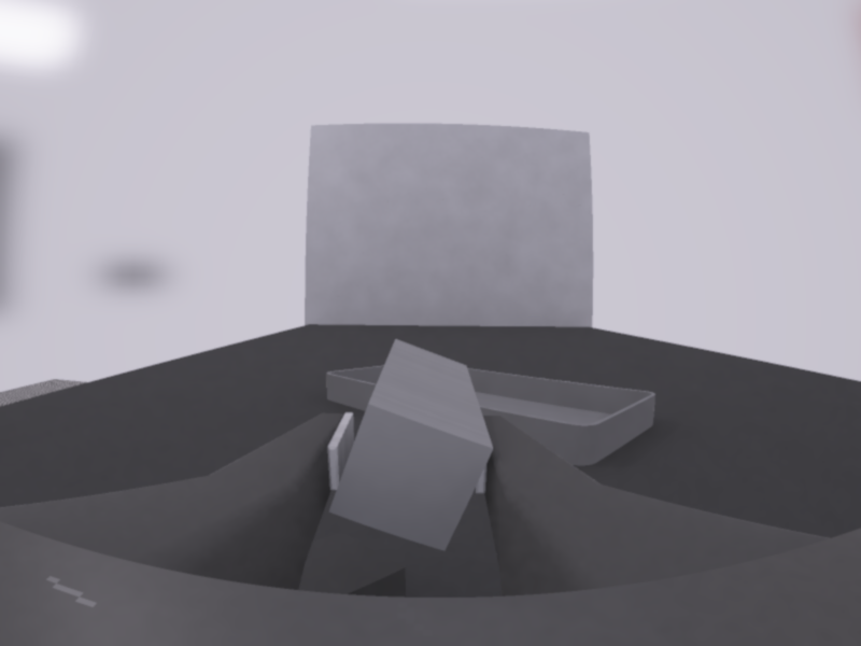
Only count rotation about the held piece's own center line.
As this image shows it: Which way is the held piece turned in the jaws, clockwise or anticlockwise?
clockwise
